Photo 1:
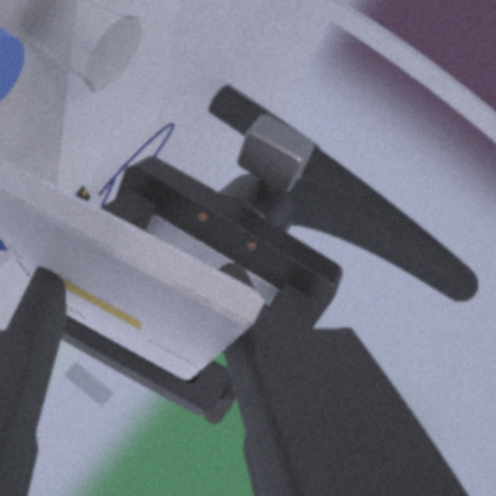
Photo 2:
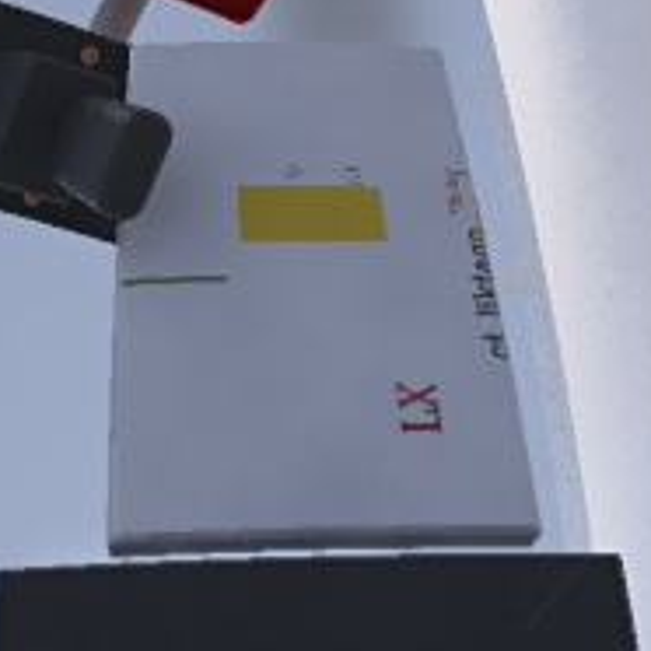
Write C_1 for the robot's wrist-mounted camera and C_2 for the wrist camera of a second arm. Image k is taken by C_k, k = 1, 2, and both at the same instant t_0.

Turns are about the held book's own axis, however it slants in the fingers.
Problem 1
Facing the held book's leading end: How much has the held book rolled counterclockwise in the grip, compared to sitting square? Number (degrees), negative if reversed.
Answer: 29
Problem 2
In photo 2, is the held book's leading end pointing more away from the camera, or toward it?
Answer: Toward
